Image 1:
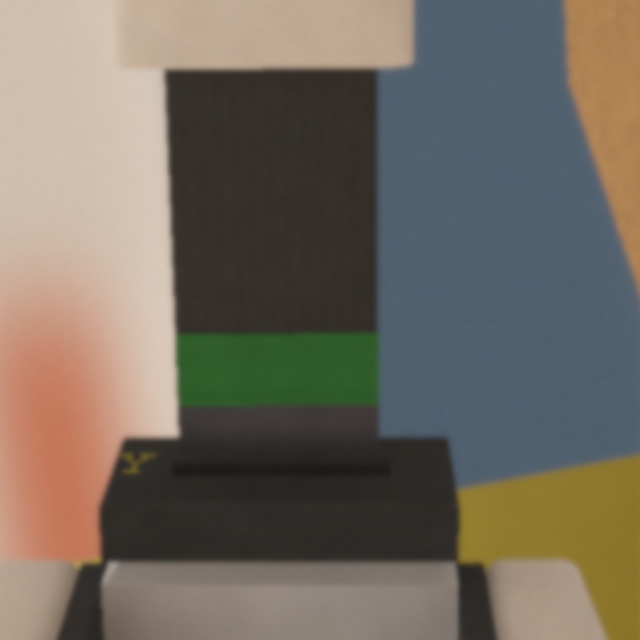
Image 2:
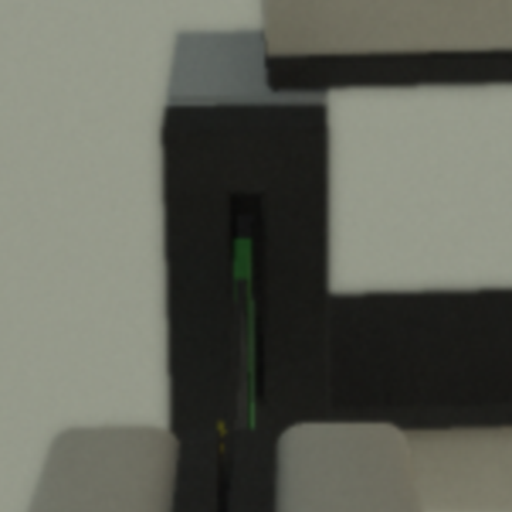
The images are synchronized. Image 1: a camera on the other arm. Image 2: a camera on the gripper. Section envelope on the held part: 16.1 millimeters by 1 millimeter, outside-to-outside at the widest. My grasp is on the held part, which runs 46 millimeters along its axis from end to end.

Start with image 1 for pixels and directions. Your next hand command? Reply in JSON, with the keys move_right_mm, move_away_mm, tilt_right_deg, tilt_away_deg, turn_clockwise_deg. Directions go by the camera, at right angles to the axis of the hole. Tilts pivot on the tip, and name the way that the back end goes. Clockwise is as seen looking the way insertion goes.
{"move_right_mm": 0.3, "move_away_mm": 0.0, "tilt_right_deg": 0, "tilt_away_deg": 0, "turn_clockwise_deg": 0}
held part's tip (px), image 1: (279, 448)
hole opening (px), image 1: (282, 467)
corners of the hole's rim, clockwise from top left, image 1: (176, 461), (389, 461), (390, 474), (173, 474)
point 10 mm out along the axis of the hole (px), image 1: (281, 351)
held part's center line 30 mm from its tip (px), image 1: (271, 81)
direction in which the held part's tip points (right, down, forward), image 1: [0.01, 0.97, 0.25]
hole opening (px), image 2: (247, 298)
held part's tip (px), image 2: (246, 312)
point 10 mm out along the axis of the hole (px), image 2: (244, 364)
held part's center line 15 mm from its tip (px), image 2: (240, 418)
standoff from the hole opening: 1.6 mm
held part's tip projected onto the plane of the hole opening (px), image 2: (247, 302)
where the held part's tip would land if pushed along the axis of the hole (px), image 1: (279, 467)
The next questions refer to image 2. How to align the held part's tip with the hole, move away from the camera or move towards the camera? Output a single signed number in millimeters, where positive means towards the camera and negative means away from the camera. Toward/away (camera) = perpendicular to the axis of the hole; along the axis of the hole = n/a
+0.3
